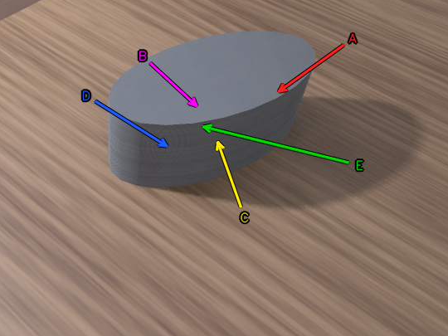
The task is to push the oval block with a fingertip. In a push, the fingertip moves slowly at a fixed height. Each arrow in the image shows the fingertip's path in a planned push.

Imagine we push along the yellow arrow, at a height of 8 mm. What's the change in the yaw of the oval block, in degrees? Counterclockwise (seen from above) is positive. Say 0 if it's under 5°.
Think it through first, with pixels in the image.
The push goes from (240, 206) to (217, 142).
In the image, it goes mostly up.
The center of mass is at (210, 106). Projected to the push's height, it's at (207, 124).
The push's line passes through the center of mass.
Pushing up, through the center of mass, slides it with almost no turn.
Answer: 0
